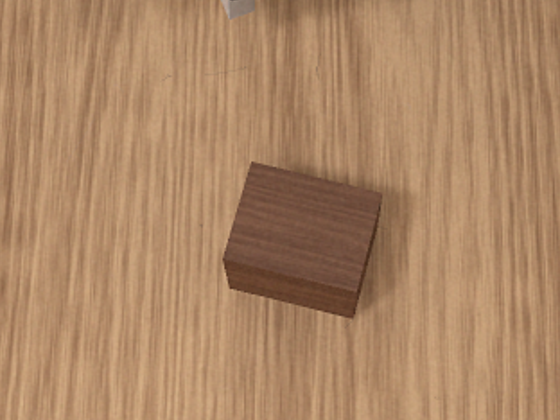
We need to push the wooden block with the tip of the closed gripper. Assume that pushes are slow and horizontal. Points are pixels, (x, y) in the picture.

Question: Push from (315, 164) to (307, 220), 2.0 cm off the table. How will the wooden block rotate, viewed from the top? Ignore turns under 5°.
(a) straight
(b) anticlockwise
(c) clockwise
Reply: a
